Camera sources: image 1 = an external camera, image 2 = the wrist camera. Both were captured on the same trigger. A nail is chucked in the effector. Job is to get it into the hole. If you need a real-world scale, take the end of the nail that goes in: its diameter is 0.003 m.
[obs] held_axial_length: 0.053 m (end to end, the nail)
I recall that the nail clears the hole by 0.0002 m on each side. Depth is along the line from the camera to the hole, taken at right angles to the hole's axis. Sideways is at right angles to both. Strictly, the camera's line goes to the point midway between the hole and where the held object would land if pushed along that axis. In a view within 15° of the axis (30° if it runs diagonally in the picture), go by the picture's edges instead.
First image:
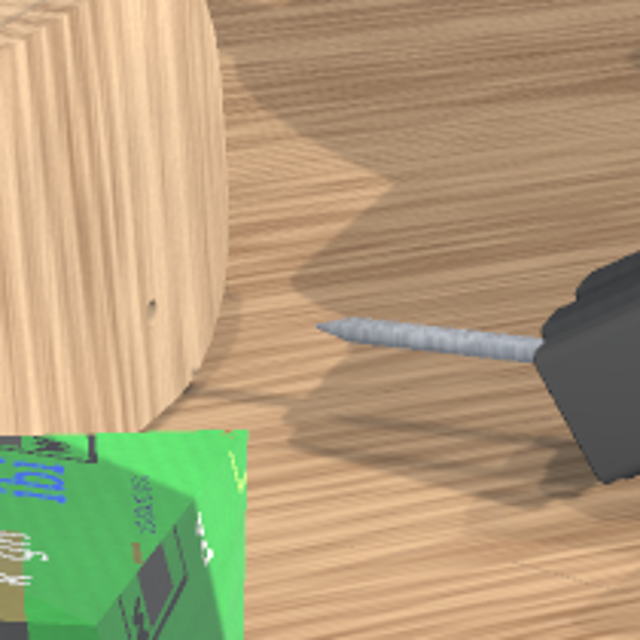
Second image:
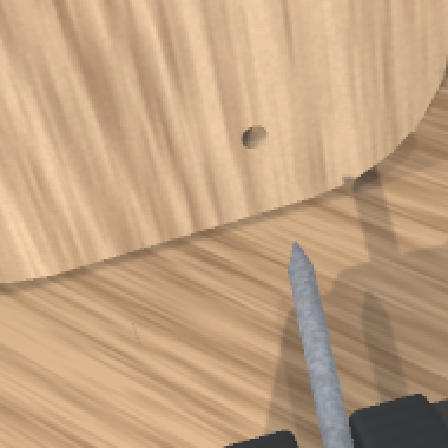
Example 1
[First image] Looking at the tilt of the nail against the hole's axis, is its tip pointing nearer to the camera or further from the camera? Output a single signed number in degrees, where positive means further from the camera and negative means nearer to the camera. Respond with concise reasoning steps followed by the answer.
If it were straight, the nail would be seen about 70° from end-on
It's seen about 66° from end-on
Its back end leans 70 - 66 = 4° nearer to the camera, so its tip points further from the camera
=> +4
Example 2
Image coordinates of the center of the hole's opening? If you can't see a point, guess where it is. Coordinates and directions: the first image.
[152, 314]
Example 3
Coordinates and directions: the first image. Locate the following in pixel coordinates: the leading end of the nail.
[315, 325]
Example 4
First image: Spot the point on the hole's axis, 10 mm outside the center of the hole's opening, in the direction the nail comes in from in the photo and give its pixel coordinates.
[232, 320]
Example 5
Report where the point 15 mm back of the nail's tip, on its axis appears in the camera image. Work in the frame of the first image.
[434, 339]
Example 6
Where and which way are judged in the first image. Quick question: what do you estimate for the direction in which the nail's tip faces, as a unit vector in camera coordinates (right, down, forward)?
[-0.97, -0.11, 0.22]
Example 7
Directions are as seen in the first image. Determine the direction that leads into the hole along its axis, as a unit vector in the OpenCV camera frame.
[-0.99, -0.08, 0.15]
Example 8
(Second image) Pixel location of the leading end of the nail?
[295, 242]
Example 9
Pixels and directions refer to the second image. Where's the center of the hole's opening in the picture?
[254, 137]
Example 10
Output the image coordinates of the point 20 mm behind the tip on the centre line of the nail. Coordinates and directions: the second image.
[322, 370]
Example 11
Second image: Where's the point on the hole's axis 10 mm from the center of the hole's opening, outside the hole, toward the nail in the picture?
[271, 188]
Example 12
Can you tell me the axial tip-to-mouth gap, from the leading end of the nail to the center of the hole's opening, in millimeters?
20.1
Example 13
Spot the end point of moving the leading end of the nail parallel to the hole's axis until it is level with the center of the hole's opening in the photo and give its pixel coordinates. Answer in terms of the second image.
[259, 136]
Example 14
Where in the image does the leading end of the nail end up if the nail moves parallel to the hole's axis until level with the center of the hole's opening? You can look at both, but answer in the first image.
[154, 312]
